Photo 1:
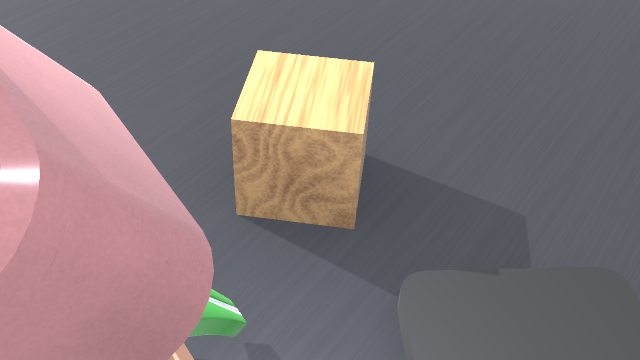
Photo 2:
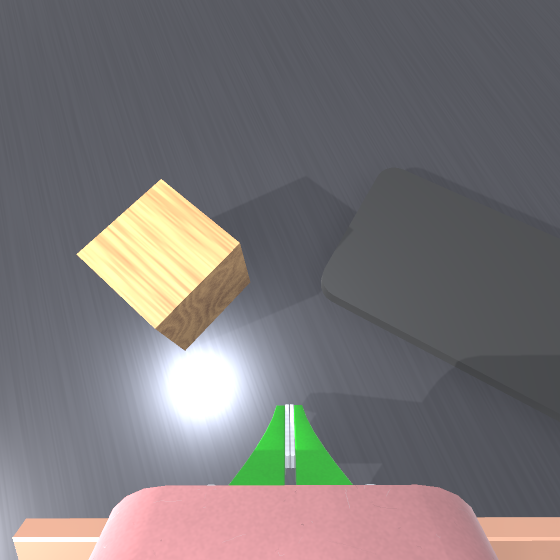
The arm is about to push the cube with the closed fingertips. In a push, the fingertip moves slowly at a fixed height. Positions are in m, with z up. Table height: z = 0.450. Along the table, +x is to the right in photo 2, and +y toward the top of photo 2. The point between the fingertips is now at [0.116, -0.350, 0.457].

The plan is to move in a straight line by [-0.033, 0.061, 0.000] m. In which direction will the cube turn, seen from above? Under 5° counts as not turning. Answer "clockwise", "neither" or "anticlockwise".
anticlockwise

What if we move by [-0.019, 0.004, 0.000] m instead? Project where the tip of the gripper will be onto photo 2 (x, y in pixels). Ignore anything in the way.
[236, 399]
